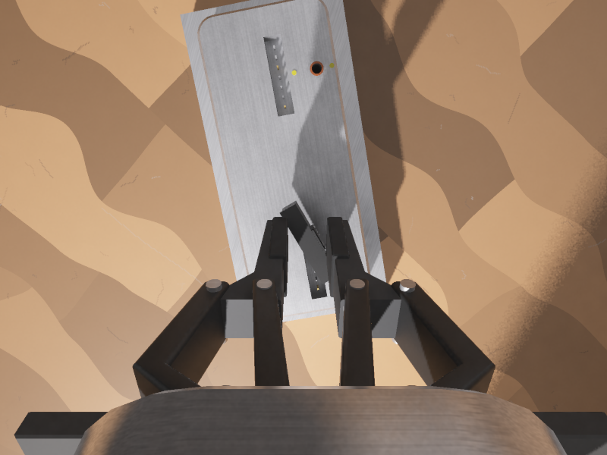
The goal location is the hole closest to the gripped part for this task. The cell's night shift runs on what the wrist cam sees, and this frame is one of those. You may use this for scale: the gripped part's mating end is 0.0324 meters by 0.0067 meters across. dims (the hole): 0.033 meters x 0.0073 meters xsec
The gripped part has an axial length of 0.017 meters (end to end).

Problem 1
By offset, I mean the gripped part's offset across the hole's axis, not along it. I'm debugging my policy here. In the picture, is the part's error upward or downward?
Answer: Upward

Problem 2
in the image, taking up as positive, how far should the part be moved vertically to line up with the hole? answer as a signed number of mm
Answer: -14.1 mm

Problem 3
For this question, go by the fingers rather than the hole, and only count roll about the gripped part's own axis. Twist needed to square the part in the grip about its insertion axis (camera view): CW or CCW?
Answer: CW

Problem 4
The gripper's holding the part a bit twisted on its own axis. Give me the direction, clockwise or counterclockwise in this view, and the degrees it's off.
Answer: Counterclockwise, 30.4°

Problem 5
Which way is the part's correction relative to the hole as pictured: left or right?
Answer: Right

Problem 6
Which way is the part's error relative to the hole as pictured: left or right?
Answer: Left

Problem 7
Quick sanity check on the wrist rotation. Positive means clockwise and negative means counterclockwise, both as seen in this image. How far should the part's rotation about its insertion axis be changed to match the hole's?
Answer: 20.0°
